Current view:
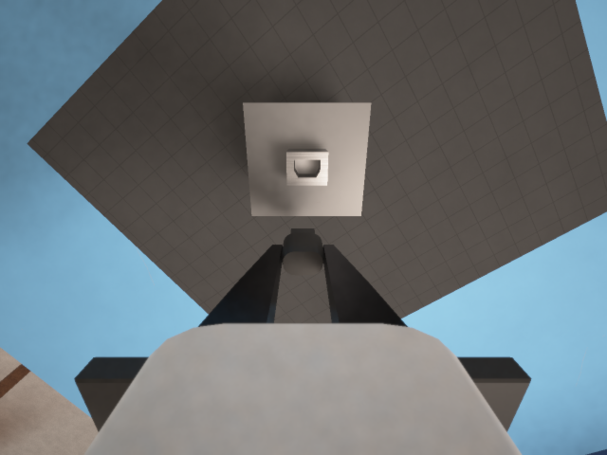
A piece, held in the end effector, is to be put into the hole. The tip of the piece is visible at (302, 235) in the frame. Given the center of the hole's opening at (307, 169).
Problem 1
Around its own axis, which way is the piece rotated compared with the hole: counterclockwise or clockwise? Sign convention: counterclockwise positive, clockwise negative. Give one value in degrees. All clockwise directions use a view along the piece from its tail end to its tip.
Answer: 0
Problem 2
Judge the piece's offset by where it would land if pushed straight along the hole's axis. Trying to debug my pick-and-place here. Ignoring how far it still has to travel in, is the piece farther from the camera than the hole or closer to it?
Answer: Farther
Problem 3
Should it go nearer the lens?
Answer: Yes
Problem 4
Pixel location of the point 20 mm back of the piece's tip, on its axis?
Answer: (302, 252)
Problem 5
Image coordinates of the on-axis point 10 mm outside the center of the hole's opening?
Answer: (307, 172)
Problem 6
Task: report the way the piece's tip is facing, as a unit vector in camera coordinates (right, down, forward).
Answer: [0.00, -0.38, 0.93]
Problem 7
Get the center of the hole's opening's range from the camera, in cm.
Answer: 13.3 cm
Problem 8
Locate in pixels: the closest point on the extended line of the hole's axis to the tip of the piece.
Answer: (307, 169)
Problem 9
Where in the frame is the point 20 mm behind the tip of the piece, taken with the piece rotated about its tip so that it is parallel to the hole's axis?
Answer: (302, 251)
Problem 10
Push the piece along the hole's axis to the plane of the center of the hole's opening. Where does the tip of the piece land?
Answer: (302, 233)
